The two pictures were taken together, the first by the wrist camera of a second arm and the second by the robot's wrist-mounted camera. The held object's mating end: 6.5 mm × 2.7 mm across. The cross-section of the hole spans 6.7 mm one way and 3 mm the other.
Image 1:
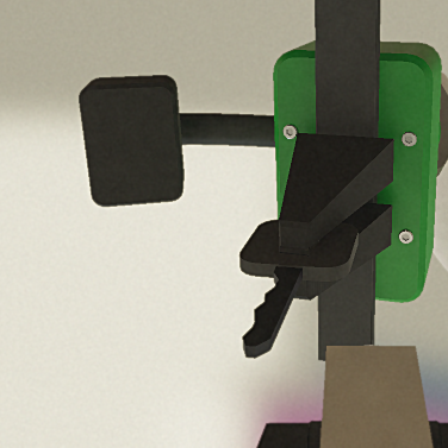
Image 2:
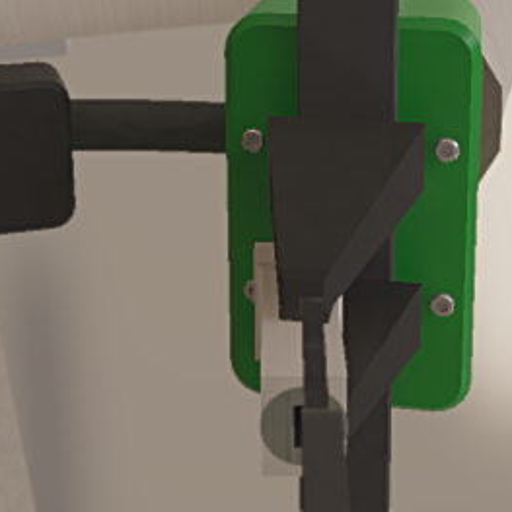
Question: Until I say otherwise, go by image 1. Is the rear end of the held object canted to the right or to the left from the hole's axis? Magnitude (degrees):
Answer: Right, 7.7 degrees
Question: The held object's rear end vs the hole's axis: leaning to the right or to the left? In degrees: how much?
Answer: Right, 7.7 degrees
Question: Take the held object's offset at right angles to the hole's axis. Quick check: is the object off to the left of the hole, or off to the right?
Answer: It's off to the left.
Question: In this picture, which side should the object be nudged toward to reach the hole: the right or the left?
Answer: It should be nudged toward the right.
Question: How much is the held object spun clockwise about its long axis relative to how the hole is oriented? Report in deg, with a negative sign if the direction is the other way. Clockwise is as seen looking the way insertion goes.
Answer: -0.3
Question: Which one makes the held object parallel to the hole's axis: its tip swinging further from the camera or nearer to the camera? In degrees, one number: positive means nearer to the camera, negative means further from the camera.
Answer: 1.4
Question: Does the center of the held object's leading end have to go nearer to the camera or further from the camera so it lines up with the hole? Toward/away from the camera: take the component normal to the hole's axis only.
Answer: Nearer
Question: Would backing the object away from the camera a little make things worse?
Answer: Yes
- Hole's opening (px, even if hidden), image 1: [370, 375]
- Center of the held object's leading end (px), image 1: [250, 352]
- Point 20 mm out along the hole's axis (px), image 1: [367, 317]
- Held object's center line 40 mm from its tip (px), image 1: [295, 260]
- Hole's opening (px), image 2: [304, 426]
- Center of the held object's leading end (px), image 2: [311, 304]
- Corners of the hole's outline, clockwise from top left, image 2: [293, 404], [314, 404], [314, 447], [293, 447]
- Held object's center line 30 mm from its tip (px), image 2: [319, 473]
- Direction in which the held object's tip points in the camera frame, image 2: [0.03, -0.35, 0.94]
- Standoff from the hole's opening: 8.3 mm
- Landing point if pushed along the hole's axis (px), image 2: [309, 276]
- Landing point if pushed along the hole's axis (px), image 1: [243, 378]
